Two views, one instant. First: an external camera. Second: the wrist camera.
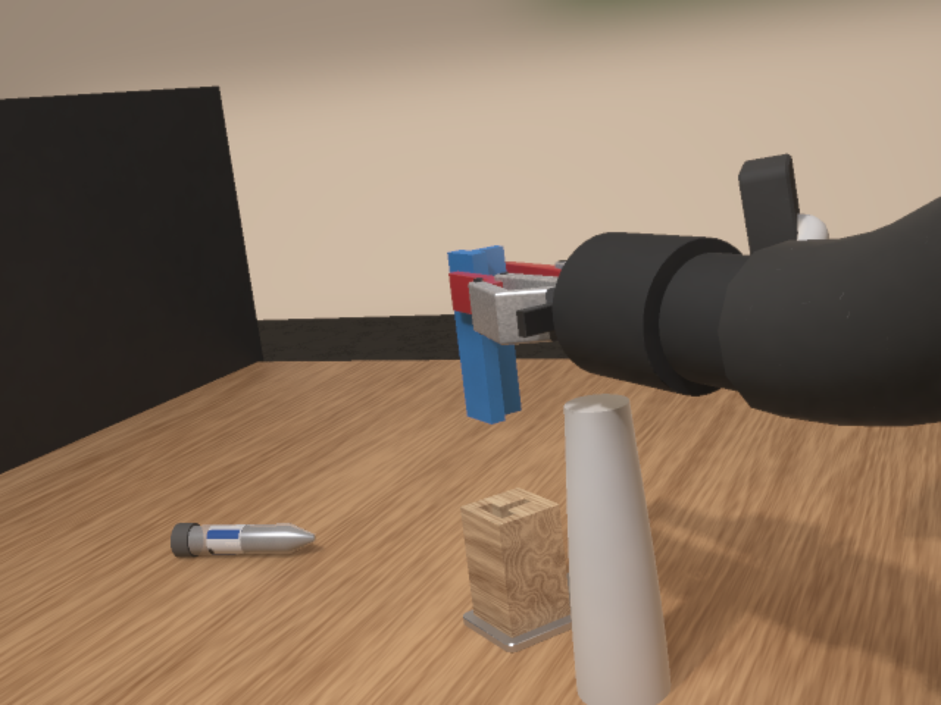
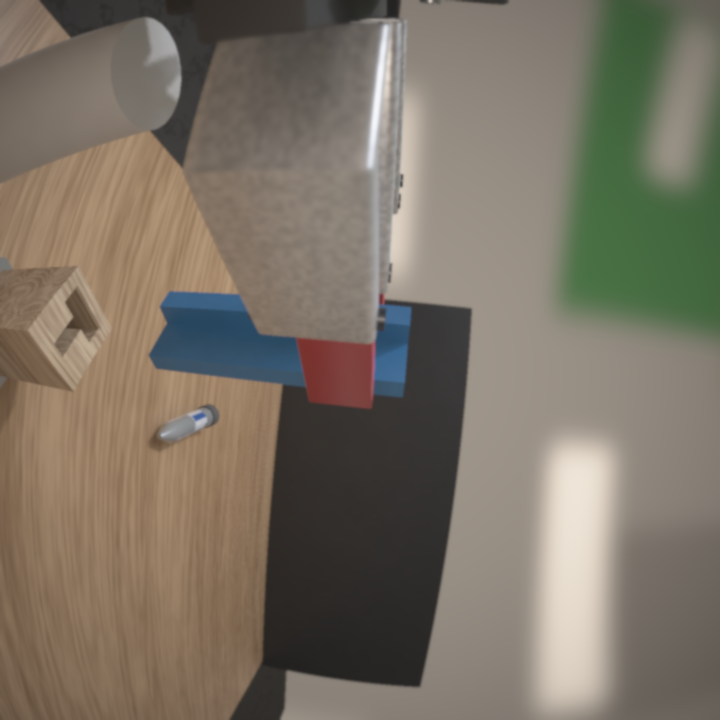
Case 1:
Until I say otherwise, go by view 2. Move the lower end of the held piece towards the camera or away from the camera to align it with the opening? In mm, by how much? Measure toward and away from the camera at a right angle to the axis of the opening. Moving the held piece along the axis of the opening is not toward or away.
0 mm
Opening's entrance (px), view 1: (509, 505)
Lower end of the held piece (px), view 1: (498, 414)
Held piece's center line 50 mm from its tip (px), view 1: (488, 325)
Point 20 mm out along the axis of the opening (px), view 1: (505, 471)
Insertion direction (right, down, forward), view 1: [0.12, 0.97, 0.22]
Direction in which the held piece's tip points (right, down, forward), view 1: [0.12, 0.97, 0.22]
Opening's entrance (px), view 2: (74, 329)
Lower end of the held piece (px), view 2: (165, 337)
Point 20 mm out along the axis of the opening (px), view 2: (105, 332)
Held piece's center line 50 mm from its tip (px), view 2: (287, 348)
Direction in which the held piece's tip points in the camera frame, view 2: [-0.99, -0.10, 0.08]
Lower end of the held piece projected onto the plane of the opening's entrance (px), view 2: (74, 329)
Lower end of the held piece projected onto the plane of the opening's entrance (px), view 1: (509, 505)
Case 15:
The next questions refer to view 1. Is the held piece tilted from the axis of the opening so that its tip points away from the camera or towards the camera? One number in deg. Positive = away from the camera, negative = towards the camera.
0.0
